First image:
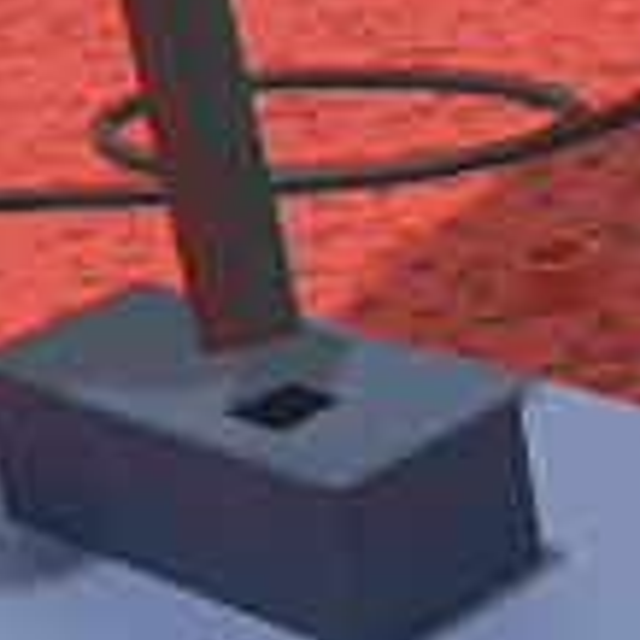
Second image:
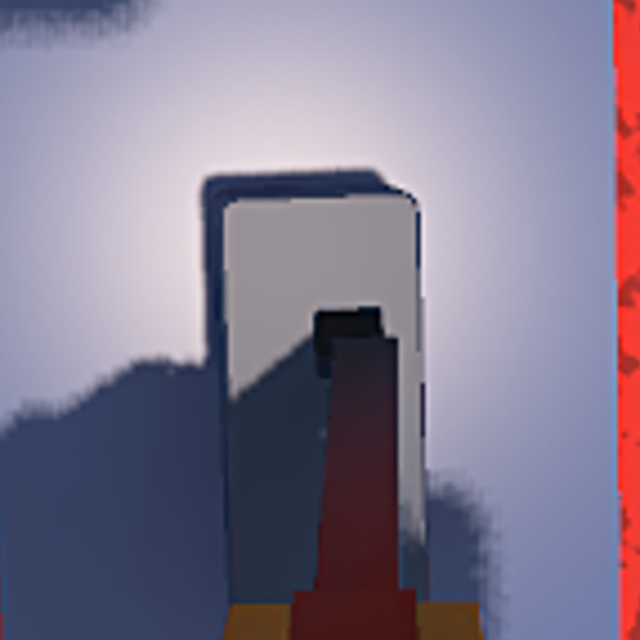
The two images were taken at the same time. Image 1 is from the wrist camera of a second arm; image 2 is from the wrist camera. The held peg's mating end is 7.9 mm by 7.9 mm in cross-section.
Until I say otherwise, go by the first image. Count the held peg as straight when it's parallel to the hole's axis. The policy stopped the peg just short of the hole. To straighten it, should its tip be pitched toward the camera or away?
Its tip should be pitched away from the camera.
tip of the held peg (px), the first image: x=252, y=342
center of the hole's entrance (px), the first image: x=285, y=406
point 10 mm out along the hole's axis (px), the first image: x=267, y=316
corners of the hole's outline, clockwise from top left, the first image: x=225, y=414, x=289, y=382, x=344, y=399, x=280, y=432
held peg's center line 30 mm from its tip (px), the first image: x=184, y=45
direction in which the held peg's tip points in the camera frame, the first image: [0.20, 0.97, 0.16]
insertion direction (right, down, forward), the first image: [0.13, 0.89, 0.45]
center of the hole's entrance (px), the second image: x=349, y=343
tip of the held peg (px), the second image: x=366, y=365
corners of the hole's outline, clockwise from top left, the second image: x=314, y=311, x=381, y=308, x=383, y=374, x=316, y=378
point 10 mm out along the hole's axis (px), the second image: x=359, y=355
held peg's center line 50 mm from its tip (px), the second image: x=358, y=587
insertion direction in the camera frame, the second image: [-0.14, -0.13, 0.98]
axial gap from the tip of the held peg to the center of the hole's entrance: 7.3 mm
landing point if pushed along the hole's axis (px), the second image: x=358, y=355
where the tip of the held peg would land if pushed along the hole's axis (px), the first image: x=265, y=407
